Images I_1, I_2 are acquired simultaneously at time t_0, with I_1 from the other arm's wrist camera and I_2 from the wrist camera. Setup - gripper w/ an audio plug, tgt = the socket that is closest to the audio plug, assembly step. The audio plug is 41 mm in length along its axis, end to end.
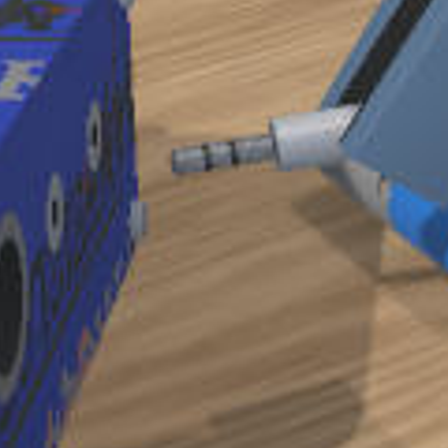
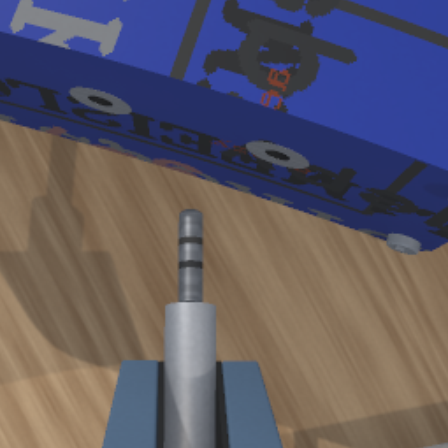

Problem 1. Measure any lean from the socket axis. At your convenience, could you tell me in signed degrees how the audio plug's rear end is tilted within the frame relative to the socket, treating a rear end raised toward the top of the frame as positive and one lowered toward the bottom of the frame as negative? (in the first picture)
+10°

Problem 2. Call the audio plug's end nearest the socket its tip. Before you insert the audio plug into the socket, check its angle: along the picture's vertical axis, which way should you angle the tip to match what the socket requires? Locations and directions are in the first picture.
Up

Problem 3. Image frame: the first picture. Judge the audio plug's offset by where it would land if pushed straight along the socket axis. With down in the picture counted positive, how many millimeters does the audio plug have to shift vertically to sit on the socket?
-3.5 mm

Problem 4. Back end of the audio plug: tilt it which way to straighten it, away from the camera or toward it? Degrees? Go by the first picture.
Toward the camera, 15°

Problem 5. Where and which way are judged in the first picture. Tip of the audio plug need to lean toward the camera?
No

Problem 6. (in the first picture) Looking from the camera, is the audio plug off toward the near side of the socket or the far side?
Near side

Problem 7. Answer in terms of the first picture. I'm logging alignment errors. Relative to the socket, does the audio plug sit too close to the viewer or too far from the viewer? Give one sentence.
It sits too close to the viewer.

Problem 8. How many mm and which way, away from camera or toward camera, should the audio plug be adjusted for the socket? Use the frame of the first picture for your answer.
8.7 mm away from the camera.
